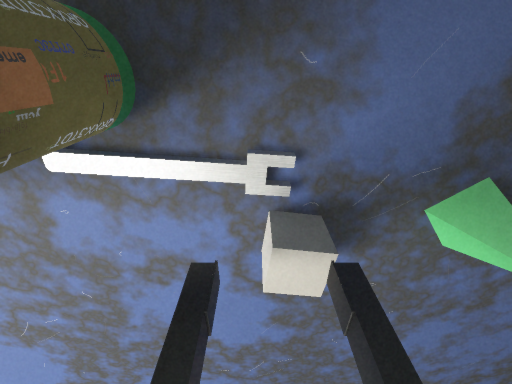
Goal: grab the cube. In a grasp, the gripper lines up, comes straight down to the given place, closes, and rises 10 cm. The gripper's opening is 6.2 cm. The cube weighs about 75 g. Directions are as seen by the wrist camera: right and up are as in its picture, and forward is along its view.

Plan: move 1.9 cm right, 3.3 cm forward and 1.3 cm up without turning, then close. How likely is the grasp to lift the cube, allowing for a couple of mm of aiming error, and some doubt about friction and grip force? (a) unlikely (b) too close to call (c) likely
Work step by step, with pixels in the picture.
Open fingertips: (253, 236) and (340, 236)
Their height above the table: 2.8 cm
Way in: clear.
The fingers overlap it by 1.6 cm from their tips.
Width at the pads: 4.4 cm
Once gripped, the pads press on it head-on.
Weight: about 75 g
Center of mass: (293, 251), 1.9 cm horizontally from the middle of where it's gripped
The pads can hold that.
Answer: c

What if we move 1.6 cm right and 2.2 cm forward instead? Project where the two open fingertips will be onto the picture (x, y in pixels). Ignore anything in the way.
(247, 259) and (341, 259)

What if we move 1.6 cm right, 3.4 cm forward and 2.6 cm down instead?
(249, 291) and (335, 291)
